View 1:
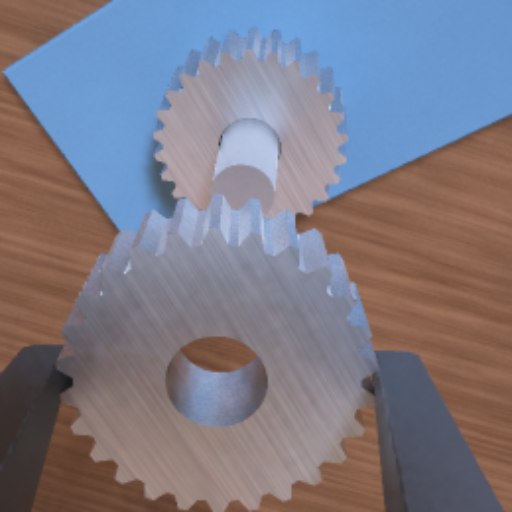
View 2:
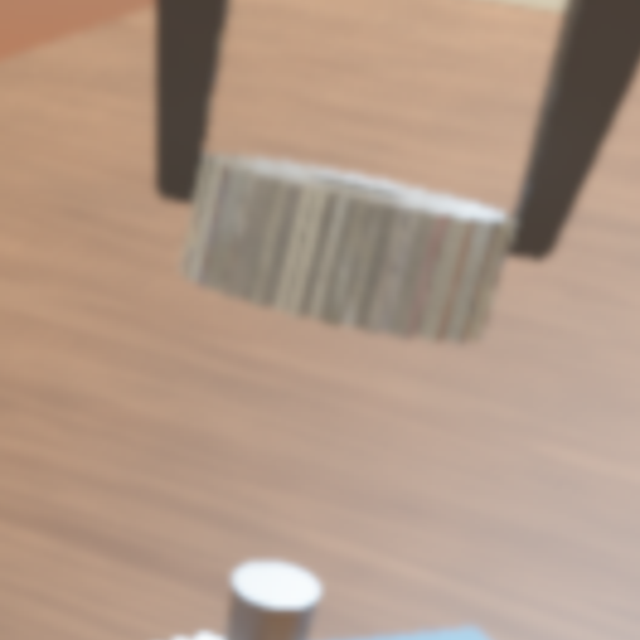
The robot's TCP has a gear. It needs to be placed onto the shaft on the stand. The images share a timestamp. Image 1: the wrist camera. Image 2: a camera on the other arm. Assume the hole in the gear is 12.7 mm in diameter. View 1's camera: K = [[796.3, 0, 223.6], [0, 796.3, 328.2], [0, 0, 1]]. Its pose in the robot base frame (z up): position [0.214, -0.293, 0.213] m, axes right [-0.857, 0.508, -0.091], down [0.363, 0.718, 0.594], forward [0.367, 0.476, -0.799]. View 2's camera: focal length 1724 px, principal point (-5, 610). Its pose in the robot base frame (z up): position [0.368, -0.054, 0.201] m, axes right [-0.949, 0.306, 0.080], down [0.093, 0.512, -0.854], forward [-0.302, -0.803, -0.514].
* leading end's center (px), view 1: (220, 332)
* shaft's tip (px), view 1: (242, 194)
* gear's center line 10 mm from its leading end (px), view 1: (217, 364)
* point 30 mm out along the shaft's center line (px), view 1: (227, 284)
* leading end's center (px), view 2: (329, 302)
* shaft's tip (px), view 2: (275, 584)
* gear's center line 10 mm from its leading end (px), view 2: (349, 224)
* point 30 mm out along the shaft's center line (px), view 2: (312, 389)
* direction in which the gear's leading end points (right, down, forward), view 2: [-0.18, 0.92, 0.33]
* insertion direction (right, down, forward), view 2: [-0.08, 0.85, 0.51]
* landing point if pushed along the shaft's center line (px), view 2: (275, 584)
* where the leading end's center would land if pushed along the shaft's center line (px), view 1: (242, 194)

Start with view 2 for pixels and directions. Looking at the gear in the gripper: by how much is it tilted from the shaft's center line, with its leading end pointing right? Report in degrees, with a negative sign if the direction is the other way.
-3

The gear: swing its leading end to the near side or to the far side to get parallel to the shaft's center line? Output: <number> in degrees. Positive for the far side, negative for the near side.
12

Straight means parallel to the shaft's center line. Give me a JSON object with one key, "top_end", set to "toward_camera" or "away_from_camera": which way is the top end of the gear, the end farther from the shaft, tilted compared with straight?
{"top_end": "away_from_camera"}

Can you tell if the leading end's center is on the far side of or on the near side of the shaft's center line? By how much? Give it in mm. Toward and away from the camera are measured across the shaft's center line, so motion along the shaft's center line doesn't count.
0 mm
